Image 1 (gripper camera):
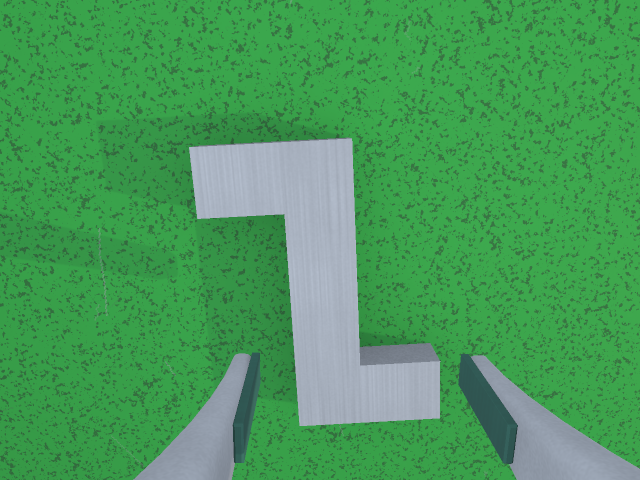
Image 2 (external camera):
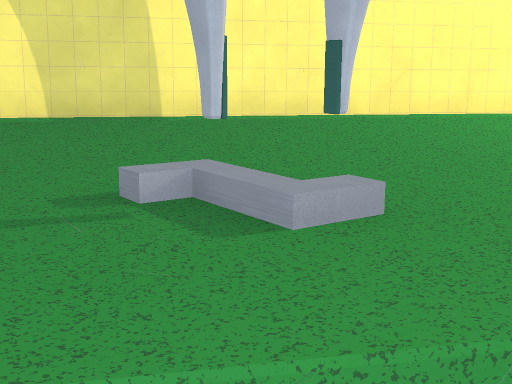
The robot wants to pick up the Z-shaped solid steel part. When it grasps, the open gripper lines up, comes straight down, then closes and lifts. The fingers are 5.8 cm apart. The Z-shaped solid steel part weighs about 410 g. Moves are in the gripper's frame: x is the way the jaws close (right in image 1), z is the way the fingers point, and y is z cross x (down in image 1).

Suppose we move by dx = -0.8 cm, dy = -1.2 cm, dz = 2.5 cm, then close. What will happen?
The fingers miss it, and close on air.

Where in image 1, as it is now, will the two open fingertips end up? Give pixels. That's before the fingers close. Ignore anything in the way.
[245, 296] and [417, 298]
